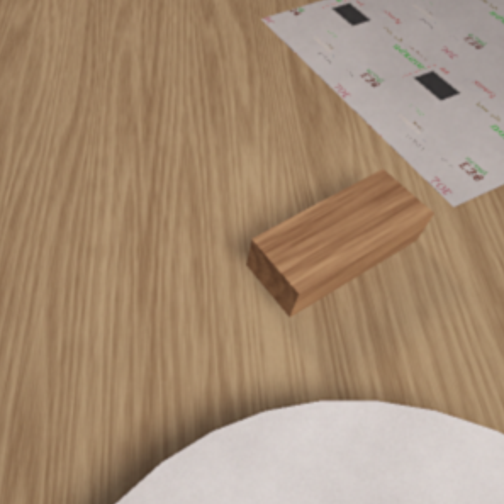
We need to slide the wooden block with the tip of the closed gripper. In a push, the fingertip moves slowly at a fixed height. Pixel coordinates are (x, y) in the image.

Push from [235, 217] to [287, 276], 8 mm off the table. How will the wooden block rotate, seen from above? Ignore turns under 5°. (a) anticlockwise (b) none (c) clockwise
a
